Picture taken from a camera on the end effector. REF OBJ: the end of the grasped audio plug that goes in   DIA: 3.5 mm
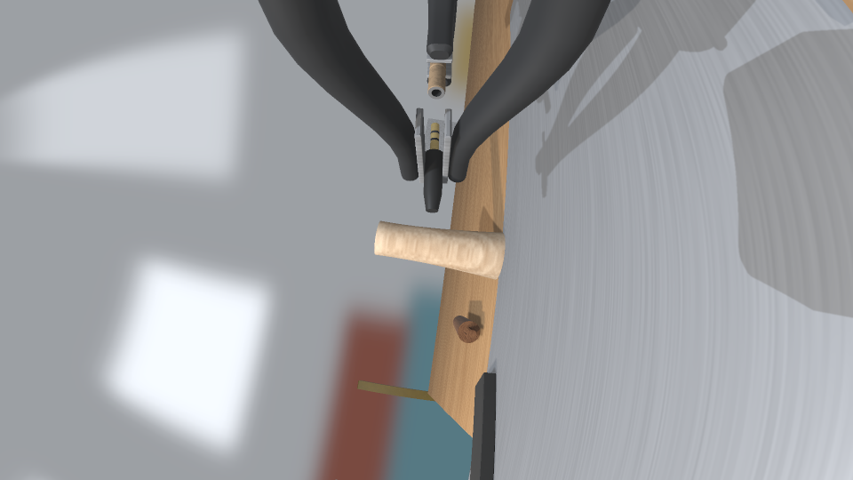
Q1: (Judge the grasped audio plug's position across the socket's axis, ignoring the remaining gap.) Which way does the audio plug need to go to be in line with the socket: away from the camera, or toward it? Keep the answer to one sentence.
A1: It needs to go toward the camera.
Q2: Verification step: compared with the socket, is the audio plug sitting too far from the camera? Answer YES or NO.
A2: YES
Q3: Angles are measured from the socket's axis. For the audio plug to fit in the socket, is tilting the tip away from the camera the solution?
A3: Yes
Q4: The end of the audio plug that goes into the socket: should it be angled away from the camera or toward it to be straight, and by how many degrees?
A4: Away from the camera, 12°
